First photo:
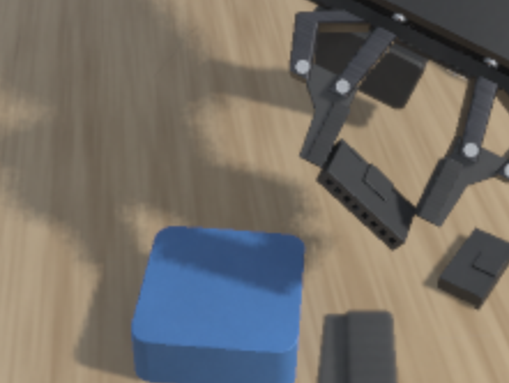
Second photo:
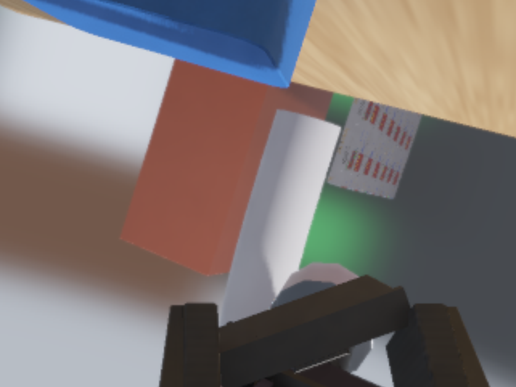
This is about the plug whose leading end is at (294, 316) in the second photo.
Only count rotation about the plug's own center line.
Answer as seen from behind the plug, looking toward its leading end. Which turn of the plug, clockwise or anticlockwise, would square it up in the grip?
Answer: Clockwise

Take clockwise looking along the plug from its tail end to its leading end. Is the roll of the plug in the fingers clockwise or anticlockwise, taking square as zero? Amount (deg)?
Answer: 20° anticlockwise

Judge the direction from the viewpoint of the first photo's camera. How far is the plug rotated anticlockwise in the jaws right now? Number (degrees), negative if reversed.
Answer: -20

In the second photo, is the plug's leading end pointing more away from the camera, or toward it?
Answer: Away
